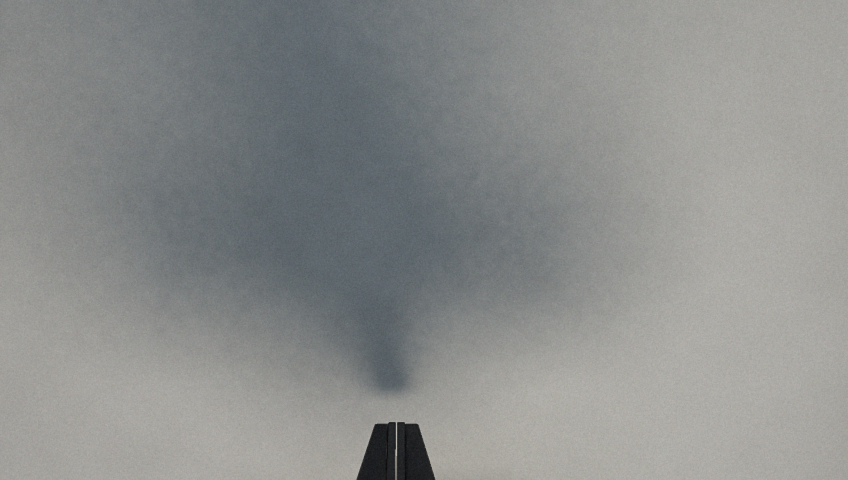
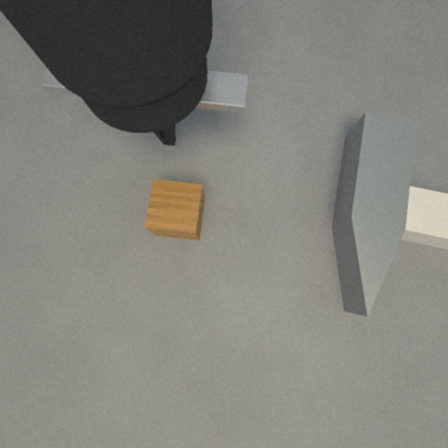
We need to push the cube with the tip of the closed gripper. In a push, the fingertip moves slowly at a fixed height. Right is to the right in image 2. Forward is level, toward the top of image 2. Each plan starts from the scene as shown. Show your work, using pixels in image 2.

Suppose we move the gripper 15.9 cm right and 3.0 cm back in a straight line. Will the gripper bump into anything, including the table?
Path of the gripper's tip: (169, 142) to (400, 184)
Height above the table: 0.9 cm to 0.9 cm
After 11.6 cm, a finger hits the hammer at (358, 164).
Answer: Yes.

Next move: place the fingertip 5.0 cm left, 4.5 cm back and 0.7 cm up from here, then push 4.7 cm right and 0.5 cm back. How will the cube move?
Center of mass: (177, 211)
Path: (88, 201) to (161, 209)
The line of the push goes through the center of mass.
That leaves almost no lever to turn it.
Answer: It slides along with almost no turn.
